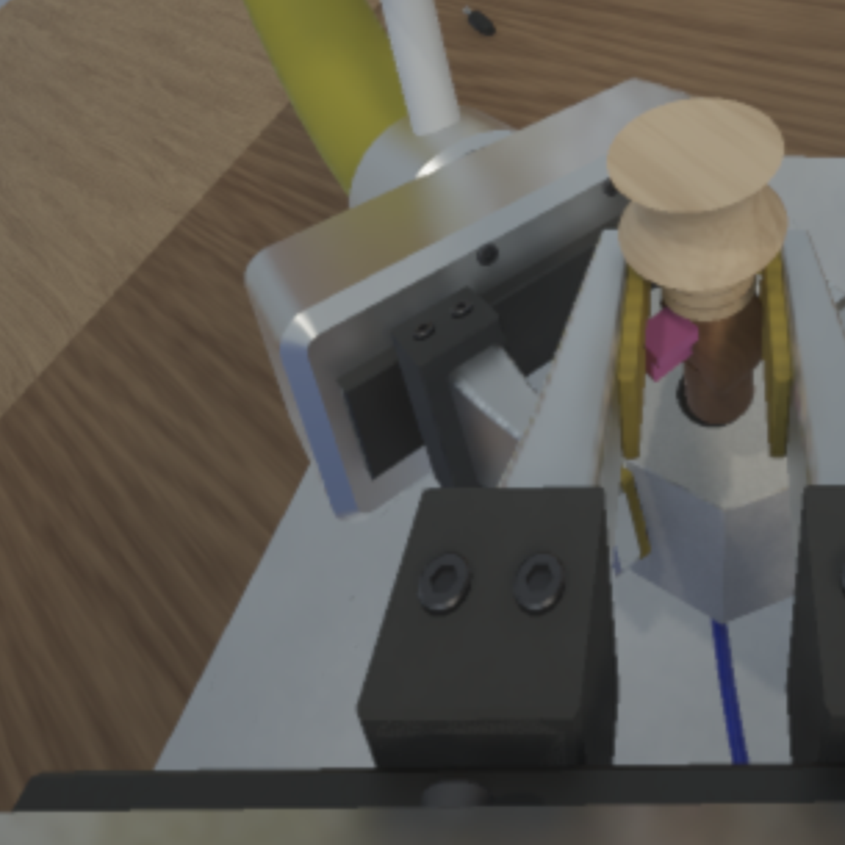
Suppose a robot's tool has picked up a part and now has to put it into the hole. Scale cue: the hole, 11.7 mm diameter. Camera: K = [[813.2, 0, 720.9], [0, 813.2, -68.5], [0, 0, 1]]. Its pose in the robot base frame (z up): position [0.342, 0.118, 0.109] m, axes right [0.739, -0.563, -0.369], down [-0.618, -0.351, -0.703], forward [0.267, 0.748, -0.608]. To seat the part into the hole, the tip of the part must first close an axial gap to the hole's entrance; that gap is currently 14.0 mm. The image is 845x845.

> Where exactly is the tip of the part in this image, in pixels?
(720, 393)

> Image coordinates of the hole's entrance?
(713, 392)

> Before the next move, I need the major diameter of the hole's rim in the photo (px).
66 px

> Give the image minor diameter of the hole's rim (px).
61 px

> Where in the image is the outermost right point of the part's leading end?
(753, 392)

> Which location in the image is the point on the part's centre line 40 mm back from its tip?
(699, 192)

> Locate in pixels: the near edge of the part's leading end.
(720, 424)

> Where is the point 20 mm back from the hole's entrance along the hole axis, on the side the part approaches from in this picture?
(714, 311)

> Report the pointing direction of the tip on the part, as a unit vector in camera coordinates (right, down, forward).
[0.07, 0.92, 0.39]

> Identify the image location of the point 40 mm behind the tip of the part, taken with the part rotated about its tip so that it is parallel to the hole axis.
(724, 197)

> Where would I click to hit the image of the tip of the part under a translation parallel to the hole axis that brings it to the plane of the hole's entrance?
(719, 450)

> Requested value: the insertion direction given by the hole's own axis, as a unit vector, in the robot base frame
[-0.46, 0.00, -0.89]

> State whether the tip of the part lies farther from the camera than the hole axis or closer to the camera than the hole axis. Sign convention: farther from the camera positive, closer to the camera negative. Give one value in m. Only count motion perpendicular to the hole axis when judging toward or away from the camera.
-0.0103

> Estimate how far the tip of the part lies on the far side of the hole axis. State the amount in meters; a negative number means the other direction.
-0.0103

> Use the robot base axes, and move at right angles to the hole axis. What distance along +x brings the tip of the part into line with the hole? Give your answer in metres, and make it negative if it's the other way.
+0.0043

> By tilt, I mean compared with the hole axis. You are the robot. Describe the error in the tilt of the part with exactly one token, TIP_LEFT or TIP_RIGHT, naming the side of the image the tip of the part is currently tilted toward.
TIP_RIGHT

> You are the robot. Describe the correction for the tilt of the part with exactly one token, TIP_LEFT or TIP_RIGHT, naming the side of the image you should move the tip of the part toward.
TIP_LEFT

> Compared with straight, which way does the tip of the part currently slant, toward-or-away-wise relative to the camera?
Toward the camera

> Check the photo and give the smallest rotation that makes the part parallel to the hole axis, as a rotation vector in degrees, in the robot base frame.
[4, 3, -2]
